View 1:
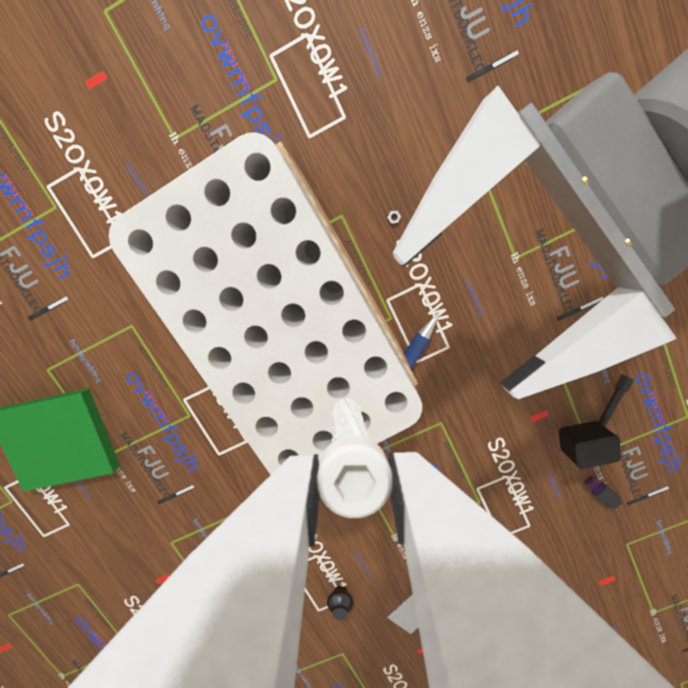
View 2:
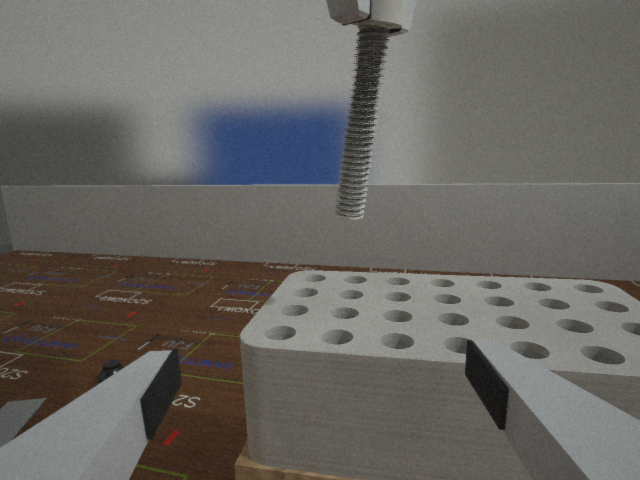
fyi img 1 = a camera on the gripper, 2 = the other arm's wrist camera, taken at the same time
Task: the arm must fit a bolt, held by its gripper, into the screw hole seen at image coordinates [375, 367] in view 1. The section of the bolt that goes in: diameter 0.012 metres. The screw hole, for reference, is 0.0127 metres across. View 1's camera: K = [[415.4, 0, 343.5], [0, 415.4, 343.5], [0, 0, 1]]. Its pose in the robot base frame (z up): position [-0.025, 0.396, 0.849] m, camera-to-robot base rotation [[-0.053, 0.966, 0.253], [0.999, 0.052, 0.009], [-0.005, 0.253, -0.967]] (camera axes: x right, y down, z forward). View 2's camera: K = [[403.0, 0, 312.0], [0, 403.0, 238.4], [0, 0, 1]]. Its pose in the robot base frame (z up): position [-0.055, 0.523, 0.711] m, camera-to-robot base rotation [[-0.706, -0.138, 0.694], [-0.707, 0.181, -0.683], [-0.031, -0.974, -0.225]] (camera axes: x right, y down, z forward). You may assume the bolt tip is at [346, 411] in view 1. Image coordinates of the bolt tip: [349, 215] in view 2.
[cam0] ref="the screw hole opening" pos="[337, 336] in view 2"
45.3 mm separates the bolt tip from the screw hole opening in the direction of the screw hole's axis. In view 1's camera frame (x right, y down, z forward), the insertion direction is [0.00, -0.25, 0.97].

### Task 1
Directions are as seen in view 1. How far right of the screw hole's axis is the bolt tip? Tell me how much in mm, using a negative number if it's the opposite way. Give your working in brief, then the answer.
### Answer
Tip at [346, 411], screw hole at [375, 367]
Gap along the axis ≈ 45.3 mm
Pushed straight in, it lands at [346, 376]
Its miss has a component of 29.8 px left
Scale that way ≈ 1.87 px/mm
Offset = 29.8 / 1.87 = 15.9 mm
Answer: -15.9
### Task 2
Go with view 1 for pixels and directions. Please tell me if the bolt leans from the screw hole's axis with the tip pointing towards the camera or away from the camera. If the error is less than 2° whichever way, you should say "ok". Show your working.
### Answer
Tip at [346, 411]
50 mm back along its center line: [351, 447]
If it were straight, that would be at [347, 476]
The difference has a component of 26.6 px towards the camera
At about 2.87 px/mm, that's 26.6 / 2.87 = 9.3 mm
Its back end leans asin(9.3 / 50) = 11° that way, so its tip points away from the camera
Answer: away
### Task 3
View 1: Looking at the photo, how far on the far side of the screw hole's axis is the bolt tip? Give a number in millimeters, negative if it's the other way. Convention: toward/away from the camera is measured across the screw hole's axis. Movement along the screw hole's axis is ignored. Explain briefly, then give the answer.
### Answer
View 1: tip at [346, 411], screw hole at [375, 367]
View 2: tip at [349, 215], screw hole at [337, 336]
Let g be the gap along the axis, d the offset away from view 1's camera, and s the offset to the right in view 1
s ≈ -15.9 mm
In view 1 it looks 15.7 mm out along the axis: 0.31 g + 0.94 d + 0.11 s = 15.7
In view 2 it looks 47.3 mm out along the axis: 0.89 g + 0.24 d - 0.38 s = 47.3
Solving: g = 45.4 mm, d = 3.6 mm
Answer: 3.6
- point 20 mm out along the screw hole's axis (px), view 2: [336, 288]
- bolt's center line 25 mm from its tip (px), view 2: [357, 153]
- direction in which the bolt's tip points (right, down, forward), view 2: [-0.09, 0.93, 0.36]
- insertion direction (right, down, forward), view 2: [0.03, 0.97, 0.23]
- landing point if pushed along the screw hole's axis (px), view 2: [350, 320]
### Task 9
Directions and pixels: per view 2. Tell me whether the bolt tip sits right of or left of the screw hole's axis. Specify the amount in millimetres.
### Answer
5.4 mm right
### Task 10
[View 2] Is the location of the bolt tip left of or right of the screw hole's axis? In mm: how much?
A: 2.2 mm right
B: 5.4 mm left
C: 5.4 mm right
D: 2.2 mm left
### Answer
C
